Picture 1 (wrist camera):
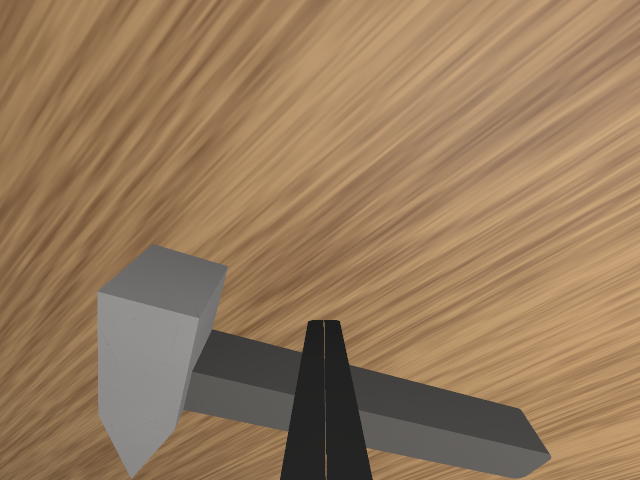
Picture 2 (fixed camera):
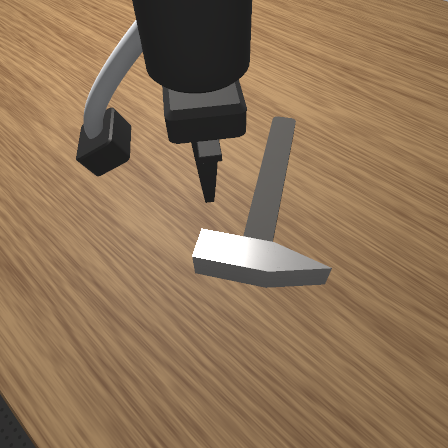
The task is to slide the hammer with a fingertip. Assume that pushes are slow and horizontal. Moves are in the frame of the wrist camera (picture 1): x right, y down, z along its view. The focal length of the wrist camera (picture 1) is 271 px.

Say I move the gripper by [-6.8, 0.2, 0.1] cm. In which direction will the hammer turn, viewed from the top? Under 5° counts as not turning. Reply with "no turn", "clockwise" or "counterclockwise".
counterclockwise

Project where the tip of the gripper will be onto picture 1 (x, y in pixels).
[136, 332]

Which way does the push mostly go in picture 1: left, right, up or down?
left

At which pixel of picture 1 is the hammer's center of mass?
[184, 366]

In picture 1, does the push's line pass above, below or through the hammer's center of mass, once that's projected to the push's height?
Above it
